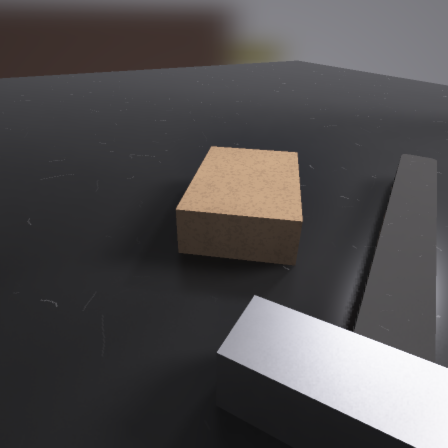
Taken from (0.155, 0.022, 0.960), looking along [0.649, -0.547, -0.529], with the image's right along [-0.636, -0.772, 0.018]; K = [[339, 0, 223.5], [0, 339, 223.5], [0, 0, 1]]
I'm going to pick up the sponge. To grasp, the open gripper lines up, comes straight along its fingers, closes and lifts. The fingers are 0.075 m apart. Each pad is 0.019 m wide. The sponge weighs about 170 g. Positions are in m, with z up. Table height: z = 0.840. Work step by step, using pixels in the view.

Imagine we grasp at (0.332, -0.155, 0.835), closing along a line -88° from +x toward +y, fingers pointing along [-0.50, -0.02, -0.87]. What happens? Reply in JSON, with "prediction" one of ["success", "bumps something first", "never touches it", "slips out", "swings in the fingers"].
Open fingertips: (215, 207) and (280, 180)
Their height above the table: -0.005 m
Way in: a finger hits the sponge at (203, 159).
Answer: {"prediction": "bumps something first"}
